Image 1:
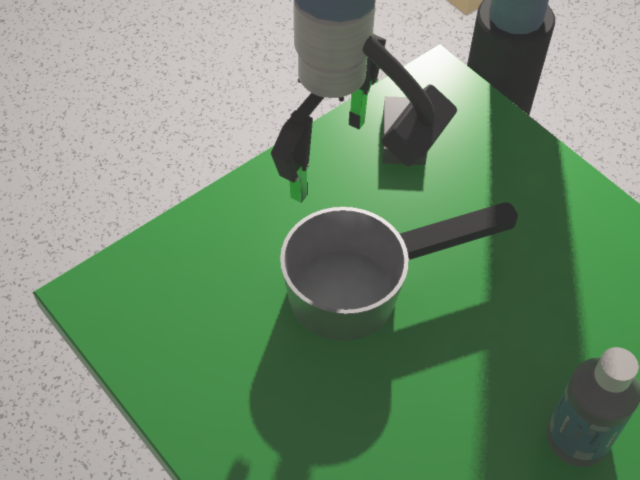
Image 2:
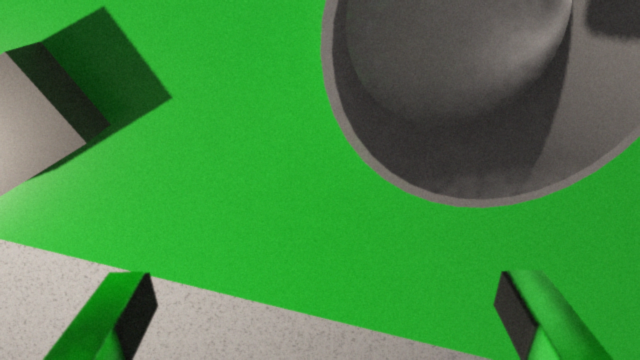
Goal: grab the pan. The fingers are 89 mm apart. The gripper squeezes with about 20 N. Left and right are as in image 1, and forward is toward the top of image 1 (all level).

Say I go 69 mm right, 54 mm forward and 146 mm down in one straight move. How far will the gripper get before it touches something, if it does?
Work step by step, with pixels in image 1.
Path of the gripper's tip: [328, 159] to [390, 208]
Height above the table: 108 mm to -37 mm
After 57 mm, a finger hits the pan at [328, 209].
Answer: About 57 mm
